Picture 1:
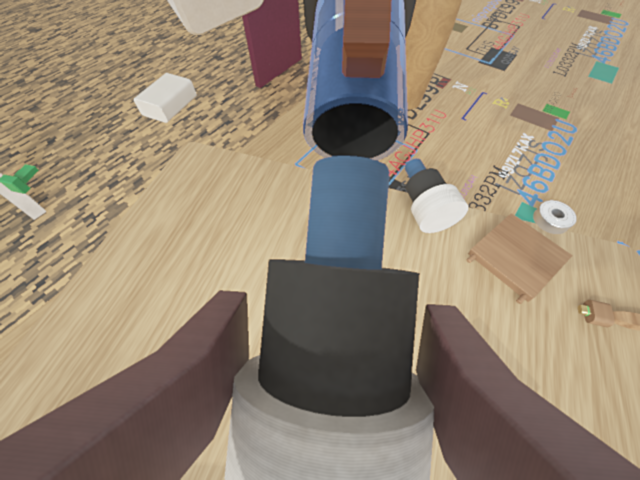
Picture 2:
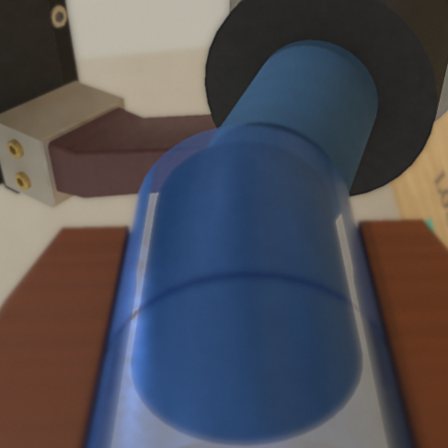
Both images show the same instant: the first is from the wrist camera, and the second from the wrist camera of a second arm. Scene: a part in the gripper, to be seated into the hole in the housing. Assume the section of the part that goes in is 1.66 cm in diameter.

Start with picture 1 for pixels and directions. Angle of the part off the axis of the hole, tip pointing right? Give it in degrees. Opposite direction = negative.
2
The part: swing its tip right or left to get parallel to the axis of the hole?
left
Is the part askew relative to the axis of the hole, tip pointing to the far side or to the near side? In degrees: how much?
near side, 19°
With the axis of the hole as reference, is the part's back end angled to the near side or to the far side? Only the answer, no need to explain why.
far side
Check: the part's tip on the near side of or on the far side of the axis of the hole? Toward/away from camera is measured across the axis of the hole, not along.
far side
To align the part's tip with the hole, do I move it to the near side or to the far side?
near side
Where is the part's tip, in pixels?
(351, 167)
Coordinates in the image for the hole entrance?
(354, 135)
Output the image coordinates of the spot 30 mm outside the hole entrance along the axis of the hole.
(348, 270)
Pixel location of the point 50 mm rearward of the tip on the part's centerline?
(331, 400)
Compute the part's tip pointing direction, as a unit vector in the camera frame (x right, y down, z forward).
[0.09, -1.00, 0.03]
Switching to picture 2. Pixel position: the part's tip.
(271, 185)
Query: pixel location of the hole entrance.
(244, 219)
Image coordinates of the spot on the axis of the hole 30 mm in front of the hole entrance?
(241, 94)
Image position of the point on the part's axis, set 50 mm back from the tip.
(356, 21)
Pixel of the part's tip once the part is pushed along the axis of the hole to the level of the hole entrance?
(274, 216)
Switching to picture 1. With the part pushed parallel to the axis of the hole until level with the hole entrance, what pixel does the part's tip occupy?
(352, 144)
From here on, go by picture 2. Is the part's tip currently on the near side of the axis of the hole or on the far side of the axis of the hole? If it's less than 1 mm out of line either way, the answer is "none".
none
